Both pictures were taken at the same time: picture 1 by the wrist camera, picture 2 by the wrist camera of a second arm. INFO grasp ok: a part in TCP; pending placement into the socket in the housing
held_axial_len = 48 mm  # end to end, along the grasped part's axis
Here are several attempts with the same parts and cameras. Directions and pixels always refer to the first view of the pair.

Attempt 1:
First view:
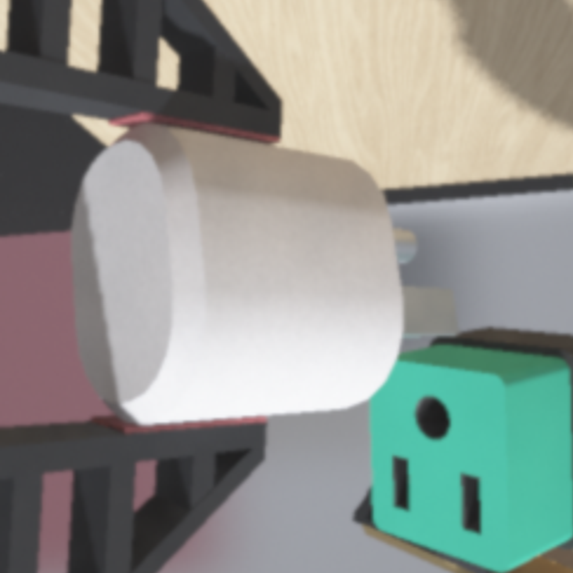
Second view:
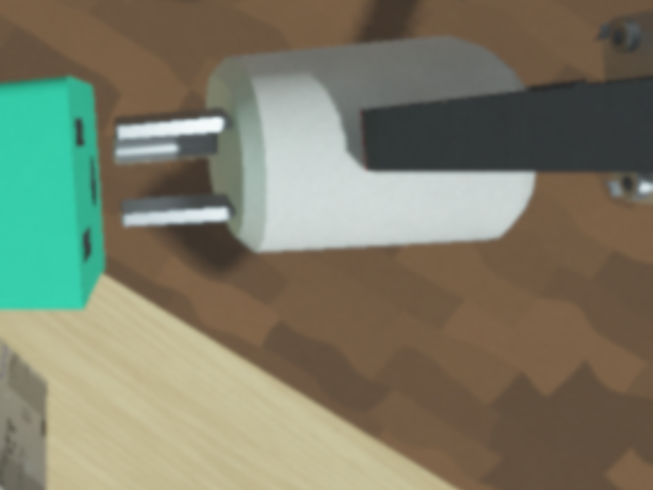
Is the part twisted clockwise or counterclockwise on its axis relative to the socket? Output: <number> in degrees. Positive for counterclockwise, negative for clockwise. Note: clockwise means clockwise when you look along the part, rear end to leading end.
15

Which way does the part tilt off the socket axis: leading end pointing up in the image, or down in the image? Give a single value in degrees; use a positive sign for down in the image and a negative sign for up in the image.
6

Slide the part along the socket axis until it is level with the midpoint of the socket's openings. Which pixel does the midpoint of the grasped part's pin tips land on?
(419, 285)

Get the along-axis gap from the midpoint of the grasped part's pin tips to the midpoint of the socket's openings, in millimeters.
1.5 mm

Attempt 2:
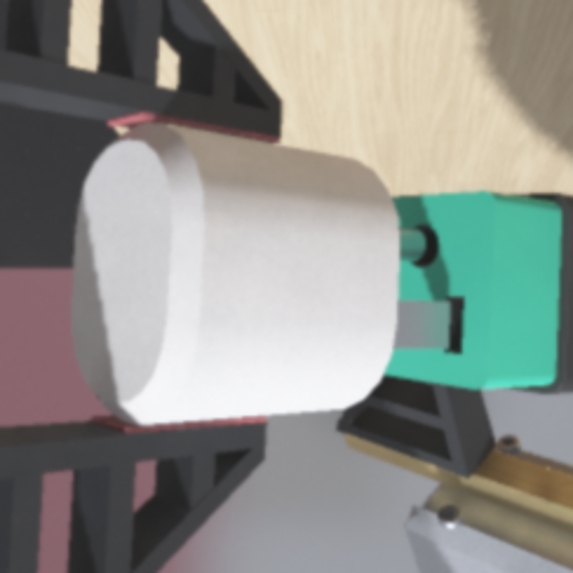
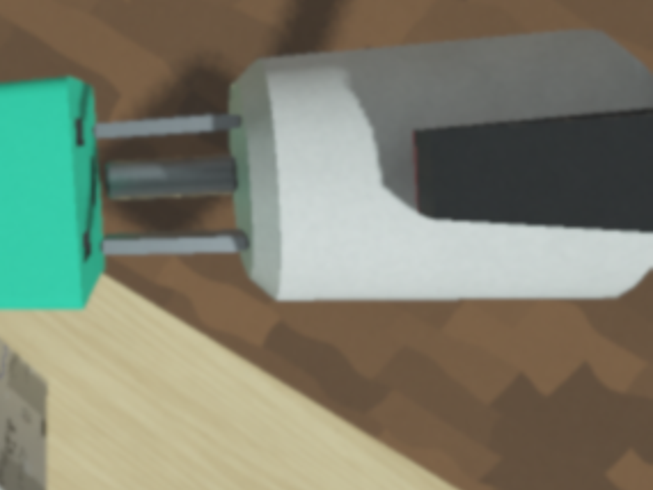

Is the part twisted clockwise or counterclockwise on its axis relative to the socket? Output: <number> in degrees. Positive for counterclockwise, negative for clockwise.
0

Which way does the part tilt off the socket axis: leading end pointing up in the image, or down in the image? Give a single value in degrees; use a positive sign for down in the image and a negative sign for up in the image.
0

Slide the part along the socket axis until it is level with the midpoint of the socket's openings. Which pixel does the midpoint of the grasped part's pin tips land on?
(420, 286)

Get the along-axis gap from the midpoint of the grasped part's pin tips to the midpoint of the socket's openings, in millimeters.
1.7 mm

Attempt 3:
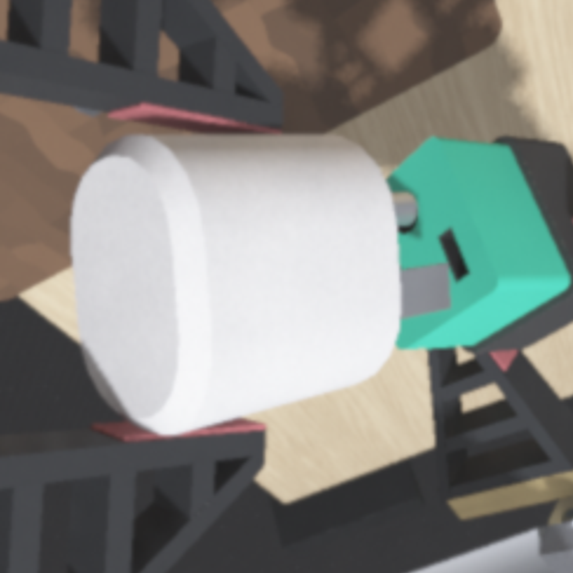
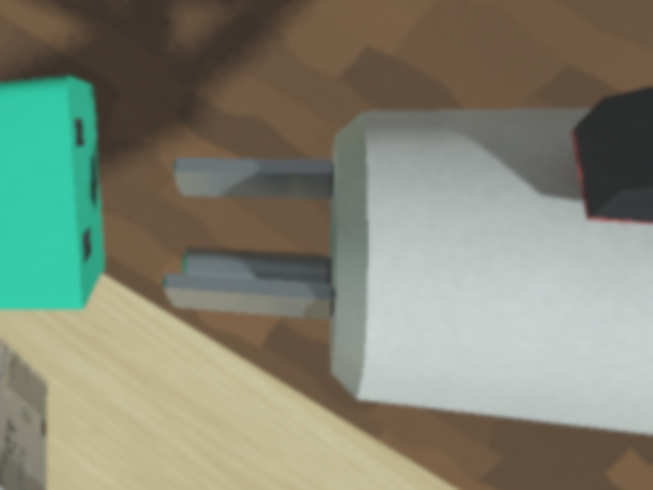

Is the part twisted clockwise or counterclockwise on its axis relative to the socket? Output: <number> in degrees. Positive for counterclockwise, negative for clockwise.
-29

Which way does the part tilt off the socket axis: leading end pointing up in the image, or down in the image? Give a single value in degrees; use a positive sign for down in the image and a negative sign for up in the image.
-5

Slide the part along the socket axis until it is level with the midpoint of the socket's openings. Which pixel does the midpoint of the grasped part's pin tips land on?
(456, 249)

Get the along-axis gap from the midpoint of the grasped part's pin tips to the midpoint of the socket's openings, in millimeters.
9.7 mm

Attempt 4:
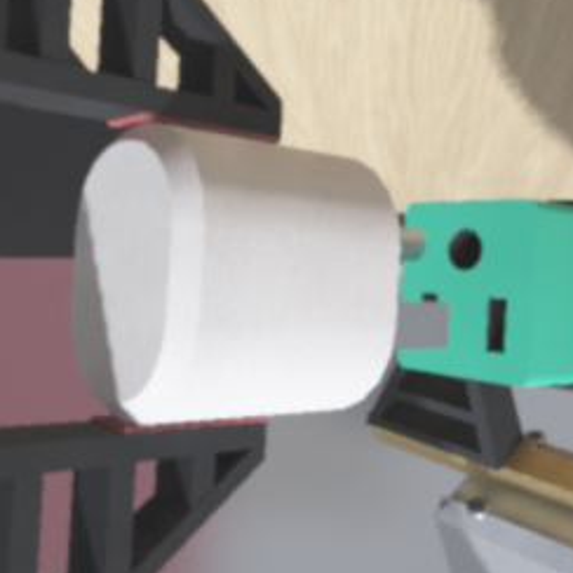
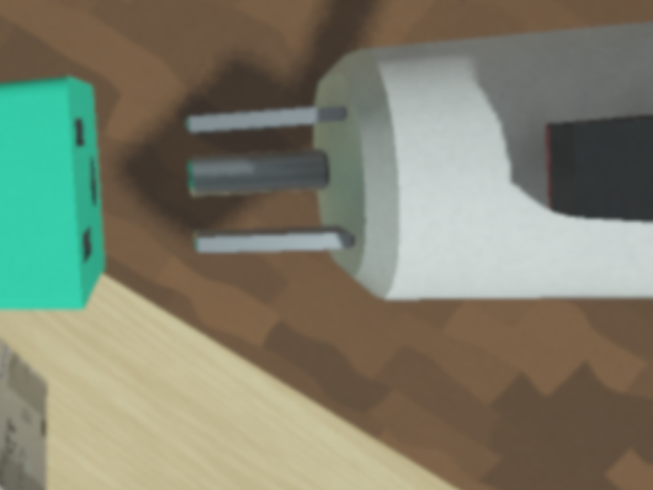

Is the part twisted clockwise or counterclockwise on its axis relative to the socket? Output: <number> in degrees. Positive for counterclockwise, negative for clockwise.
0

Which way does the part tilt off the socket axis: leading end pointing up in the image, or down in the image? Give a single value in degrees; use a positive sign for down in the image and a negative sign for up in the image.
0

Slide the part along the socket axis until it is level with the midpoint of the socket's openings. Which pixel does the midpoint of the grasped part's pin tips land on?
(462, 288)

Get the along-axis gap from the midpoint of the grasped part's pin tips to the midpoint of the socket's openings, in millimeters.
11.4 mm

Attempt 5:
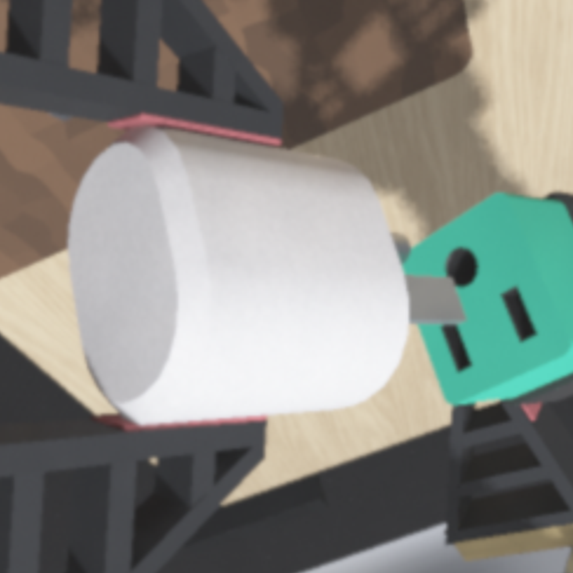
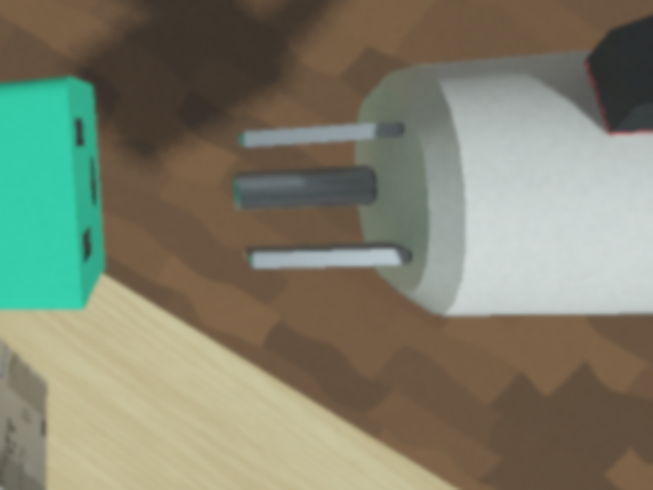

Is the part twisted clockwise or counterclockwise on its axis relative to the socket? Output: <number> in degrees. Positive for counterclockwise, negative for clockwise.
-1

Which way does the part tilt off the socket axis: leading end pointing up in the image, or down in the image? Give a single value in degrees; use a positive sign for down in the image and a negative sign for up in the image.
1

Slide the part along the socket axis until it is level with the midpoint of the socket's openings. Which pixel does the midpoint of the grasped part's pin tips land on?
(481, 287)

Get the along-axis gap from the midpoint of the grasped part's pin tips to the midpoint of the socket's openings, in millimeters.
16.6 mm
